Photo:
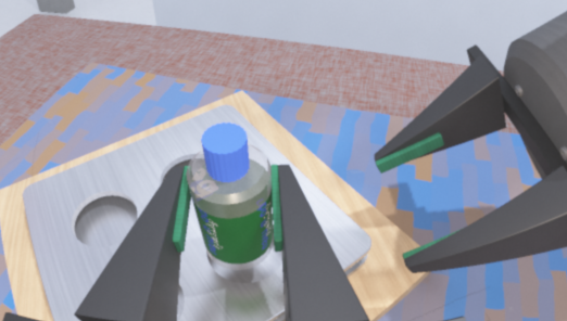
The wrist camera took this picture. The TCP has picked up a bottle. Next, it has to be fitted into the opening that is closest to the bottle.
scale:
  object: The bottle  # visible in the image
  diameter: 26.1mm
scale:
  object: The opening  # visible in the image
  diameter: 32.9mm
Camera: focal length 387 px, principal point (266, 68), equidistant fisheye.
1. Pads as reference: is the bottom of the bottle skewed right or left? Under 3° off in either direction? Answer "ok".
ok

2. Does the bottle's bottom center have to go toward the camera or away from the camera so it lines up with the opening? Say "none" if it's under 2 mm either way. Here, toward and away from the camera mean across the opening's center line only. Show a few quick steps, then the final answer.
Bottom at (239, 243), opening at (246, 248)
Gap along the axis ≈ 8.9 mm
Pushed straight in, it lands at (240, 254)
Its miss has a component of 5.4 px toward the camera
Scale that way ≈ 2.05 px/mm
Offset = 5.4 / 2.05 = 2.6 mm
=> Away

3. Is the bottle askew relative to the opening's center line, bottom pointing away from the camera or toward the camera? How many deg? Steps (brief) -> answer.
Bottom at (239, 243)
50 mm back along its center line: (226, 156)
If it were straight, that would be at (226, 156)
The difference has a component of 0.0 px toward the camera
At about 2.41 px/mm, that's 0.0 / 2.41 = 0.0 mm
Its top leans asin(0.0 / 50) = 0° that way
=> 0°

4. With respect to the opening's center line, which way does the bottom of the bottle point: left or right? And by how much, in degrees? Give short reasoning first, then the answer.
Bottom at (239, 243)
50 mm back along its center line: (226, 156)
If it were straight, that would be at (226, 156)
The difference has a component of 0.0 px left
At about 3.38 px/mm, that's 0.0 / 3.38 = 0.0 mm
Its top leans asin(0.0 / 50) = 0° that way
=> 0°
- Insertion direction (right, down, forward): [0.03, 0.84, 0.55]
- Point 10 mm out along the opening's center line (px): (244, 235)
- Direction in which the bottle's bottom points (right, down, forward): [0.03, 0.84, 0.55]
